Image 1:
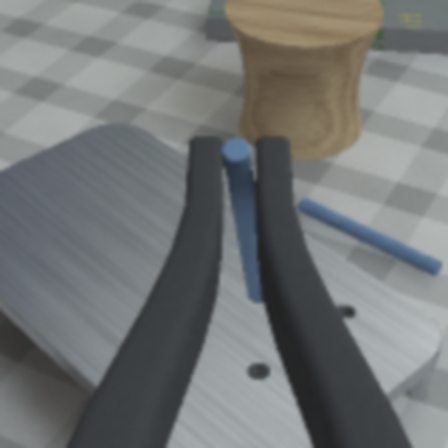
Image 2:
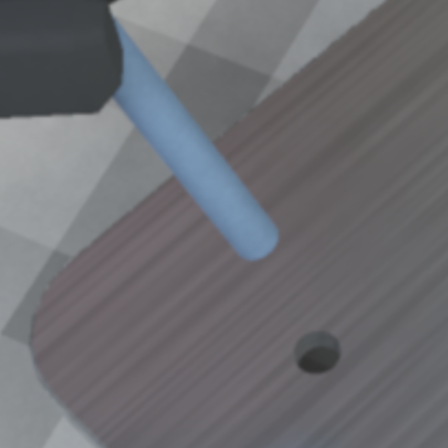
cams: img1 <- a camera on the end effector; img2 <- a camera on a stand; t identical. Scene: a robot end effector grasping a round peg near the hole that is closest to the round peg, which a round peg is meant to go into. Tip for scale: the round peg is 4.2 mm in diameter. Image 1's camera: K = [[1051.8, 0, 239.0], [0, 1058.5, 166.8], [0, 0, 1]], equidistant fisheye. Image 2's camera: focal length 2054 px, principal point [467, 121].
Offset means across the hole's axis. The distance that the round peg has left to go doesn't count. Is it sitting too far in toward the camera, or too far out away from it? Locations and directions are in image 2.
Too far out away from it
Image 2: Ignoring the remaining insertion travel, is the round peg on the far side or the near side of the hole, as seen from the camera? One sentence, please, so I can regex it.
It is on the far side.
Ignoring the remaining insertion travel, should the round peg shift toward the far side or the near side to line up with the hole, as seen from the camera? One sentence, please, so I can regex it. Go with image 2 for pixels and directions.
It should shift toward the near side.
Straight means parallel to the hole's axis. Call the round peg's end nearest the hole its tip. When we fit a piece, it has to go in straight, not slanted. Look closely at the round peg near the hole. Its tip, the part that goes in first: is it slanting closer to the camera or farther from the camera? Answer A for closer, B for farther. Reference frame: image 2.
A
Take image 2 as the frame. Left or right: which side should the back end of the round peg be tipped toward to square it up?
Right
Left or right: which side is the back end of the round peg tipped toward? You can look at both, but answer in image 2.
Left
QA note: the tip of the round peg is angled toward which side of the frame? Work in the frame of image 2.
Right
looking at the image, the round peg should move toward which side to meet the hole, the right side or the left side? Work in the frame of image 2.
the right side
